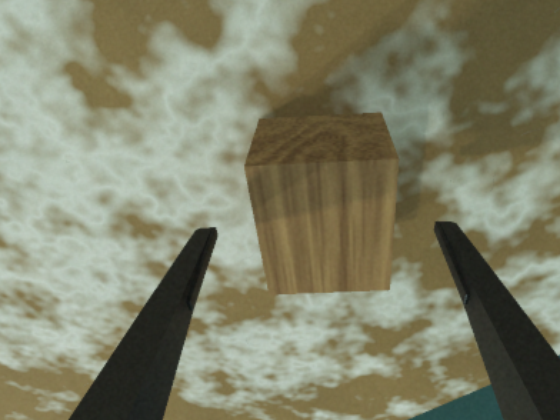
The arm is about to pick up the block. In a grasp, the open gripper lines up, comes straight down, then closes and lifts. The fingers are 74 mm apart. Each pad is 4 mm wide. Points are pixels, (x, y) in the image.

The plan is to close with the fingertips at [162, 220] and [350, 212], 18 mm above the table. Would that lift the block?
No.
